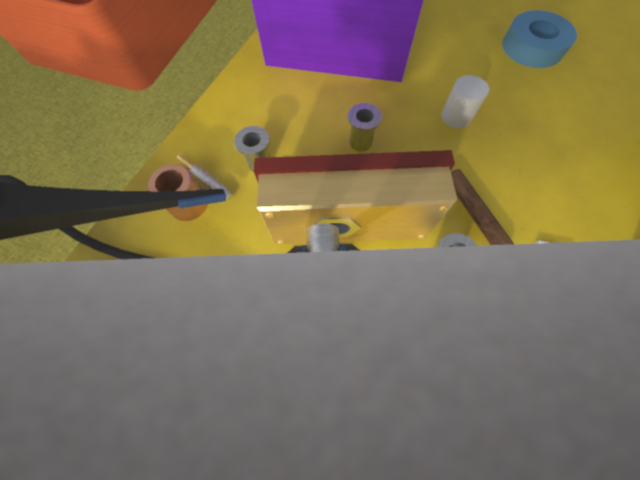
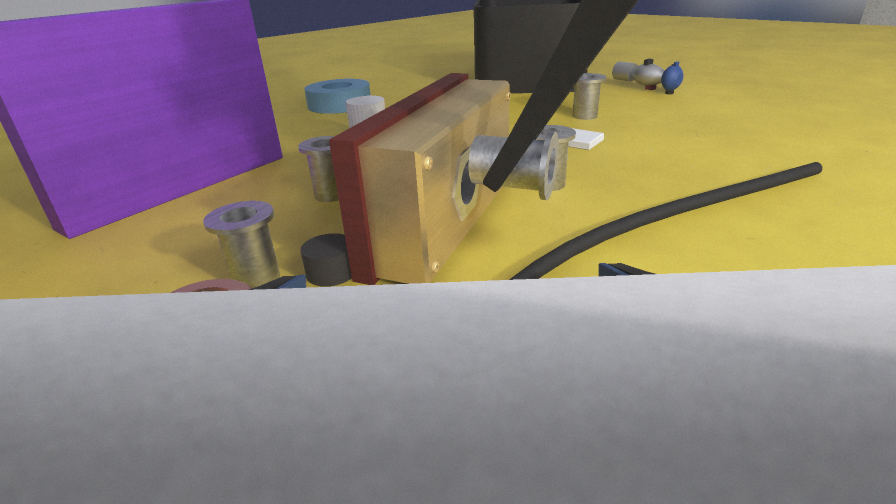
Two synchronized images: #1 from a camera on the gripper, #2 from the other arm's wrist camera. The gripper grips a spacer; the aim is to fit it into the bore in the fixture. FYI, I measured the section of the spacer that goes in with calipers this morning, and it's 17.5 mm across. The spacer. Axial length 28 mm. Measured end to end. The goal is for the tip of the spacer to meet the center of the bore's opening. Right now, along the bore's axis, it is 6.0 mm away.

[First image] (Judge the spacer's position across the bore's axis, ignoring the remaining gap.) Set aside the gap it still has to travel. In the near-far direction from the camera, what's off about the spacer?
It's too near the camera.
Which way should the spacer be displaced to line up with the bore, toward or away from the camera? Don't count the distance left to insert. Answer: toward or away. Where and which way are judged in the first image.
away
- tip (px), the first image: (322, 230)
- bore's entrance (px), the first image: (335, 229)
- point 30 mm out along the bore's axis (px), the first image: (337, 279)
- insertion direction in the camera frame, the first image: [-0.03, -0.92, 0.39]
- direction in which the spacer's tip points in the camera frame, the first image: [-0.05, -0.92, 0.38]
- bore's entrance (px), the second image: (468, 182)
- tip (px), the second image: (476, 159)
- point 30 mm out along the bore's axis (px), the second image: (544, 190)
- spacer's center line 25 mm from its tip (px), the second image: (544, 165)
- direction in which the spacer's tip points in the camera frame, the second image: [-0.93, -0.15, 0.33]
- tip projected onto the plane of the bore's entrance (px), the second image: (461, 158)
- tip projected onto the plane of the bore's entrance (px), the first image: (321, 220)
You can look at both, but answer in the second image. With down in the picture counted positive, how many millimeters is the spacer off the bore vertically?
-9 mm
